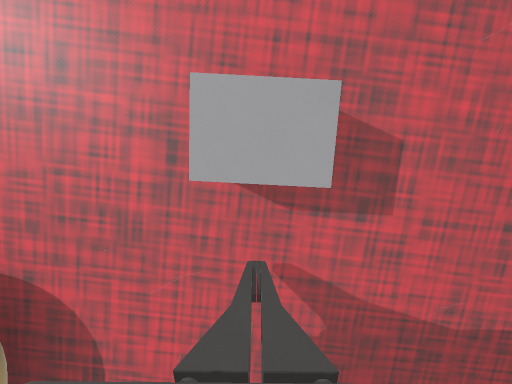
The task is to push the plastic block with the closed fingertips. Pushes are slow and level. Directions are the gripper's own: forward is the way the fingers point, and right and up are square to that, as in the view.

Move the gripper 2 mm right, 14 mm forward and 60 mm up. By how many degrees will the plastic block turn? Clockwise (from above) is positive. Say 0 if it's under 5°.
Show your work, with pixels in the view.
The push goes from [256, 264] to [260, 145].
In the view, it goes mostly up.
The center of mass is at [261, 134].
The push's line passes through the center of mass.
Pushing up, through the center of mass, slides it with almost no turn.
Answer: 0
